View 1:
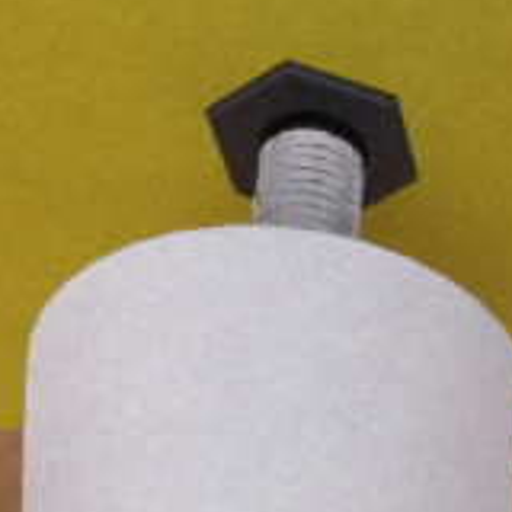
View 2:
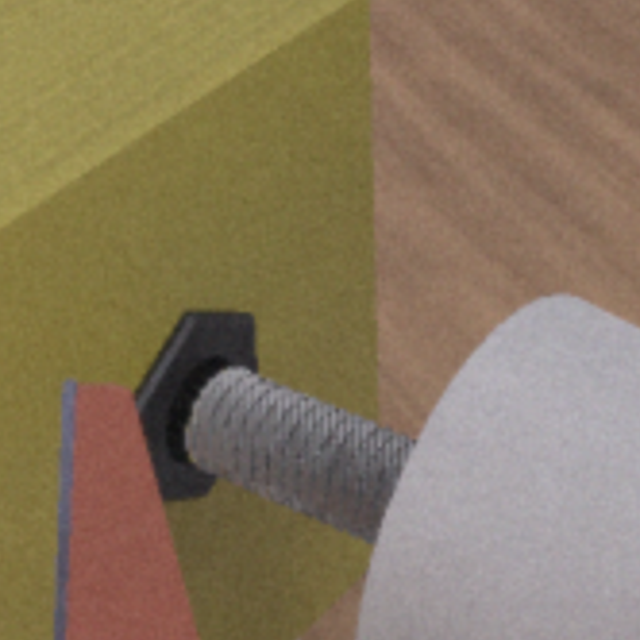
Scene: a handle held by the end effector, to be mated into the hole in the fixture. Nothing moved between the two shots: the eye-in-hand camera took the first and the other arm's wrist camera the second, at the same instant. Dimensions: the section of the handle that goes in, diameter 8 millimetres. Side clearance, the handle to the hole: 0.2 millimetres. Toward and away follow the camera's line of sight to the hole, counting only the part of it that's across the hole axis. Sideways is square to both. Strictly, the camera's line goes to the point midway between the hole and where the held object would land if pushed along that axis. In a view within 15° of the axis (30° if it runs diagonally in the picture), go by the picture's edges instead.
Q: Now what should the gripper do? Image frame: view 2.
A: It's lined up and straight, so slide it straight in.
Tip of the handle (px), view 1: [312, 165]
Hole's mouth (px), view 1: [313, 151]
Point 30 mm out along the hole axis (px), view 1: [282, 453]
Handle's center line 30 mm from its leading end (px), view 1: [281, 470]
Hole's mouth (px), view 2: [202, 410]
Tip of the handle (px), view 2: [217, 417]
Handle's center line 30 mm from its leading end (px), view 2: [580, 570]
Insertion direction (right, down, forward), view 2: [-0.81, -0.25, 0.53]
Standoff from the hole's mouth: 1.5 mm
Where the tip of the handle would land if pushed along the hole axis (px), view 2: [201, 410]
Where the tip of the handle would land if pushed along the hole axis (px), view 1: [313, 151]
